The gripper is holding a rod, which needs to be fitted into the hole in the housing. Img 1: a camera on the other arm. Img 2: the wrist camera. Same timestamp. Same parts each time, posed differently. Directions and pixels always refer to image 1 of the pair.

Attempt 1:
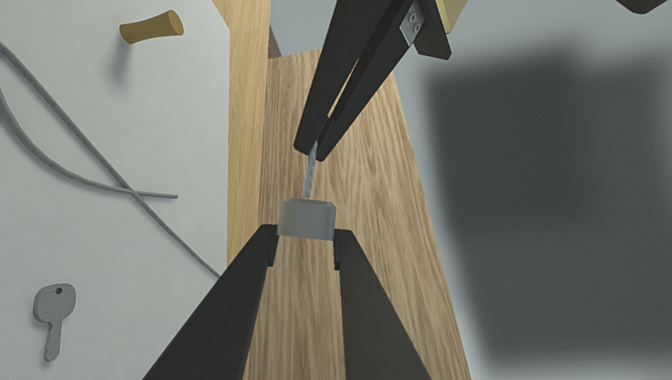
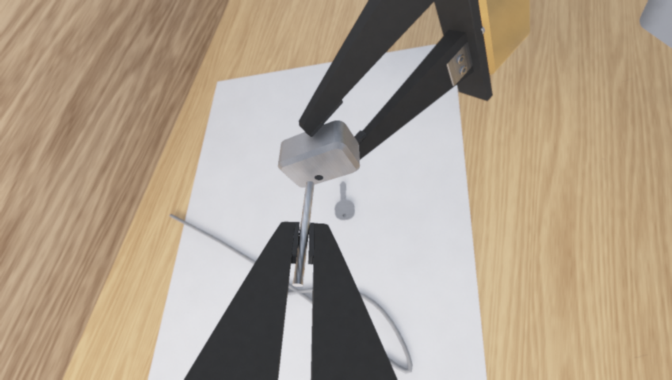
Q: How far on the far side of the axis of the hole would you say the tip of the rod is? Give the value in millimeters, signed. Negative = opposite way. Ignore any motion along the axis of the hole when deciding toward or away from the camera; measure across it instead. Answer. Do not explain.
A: 3.3
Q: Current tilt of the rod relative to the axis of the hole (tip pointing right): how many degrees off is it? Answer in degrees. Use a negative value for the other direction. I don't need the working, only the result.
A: -1
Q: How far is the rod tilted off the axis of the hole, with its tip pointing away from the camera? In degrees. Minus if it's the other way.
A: -3
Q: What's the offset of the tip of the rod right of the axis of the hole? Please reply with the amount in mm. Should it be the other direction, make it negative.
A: 2.6
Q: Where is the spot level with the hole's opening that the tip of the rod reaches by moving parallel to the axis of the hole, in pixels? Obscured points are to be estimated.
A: [304, 204]
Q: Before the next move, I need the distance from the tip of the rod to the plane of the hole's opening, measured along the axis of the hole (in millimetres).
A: 4.0 mm

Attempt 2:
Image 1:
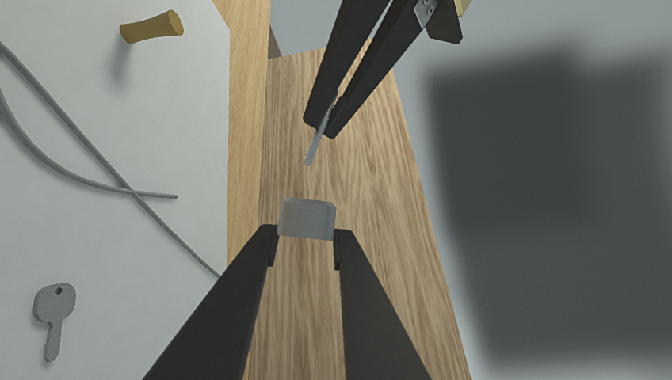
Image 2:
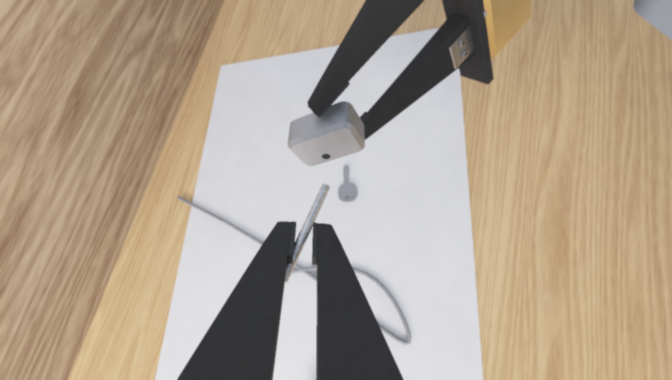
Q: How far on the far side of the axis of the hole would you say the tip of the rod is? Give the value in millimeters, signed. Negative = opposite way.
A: -1.1
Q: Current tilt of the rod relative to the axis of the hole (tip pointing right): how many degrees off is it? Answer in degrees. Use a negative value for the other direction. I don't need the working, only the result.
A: -13
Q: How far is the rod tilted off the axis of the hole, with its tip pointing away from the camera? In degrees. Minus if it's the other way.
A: -15
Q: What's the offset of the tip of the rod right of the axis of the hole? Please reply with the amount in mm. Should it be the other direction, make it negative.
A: 1.0
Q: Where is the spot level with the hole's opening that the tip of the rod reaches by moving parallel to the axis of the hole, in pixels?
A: [301, 203]
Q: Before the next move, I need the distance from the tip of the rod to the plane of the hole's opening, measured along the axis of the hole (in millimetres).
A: 19.8 mm
